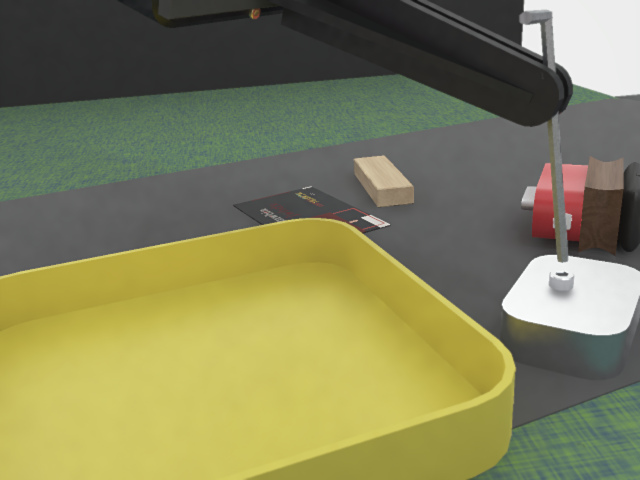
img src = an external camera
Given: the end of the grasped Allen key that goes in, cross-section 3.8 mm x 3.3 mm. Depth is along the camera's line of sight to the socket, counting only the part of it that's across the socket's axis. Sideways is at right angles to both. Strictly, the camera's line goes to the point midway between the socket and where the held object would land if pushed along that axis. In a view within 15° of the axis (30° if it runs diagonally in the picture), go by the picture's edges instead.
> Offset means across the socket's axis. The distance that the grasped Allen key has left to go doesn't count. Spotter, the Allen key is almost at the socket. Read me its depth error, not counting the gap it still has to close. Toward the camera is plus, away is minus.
+13.2 mm

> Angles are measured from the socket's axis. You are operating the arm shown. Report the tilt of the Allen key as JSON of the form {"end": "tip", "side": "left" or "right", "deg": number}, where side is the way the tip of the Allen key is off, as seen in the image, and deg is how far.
{"end": "tip", "side": "right", "deg": 8}

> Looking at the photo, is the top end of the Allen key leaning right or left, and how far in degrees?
Left, 8°

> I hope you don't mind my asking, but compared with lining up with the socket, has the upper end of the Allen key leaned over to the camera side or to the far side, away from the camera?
Far side

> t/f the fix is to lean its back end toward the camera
true

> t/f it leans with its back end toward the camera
false
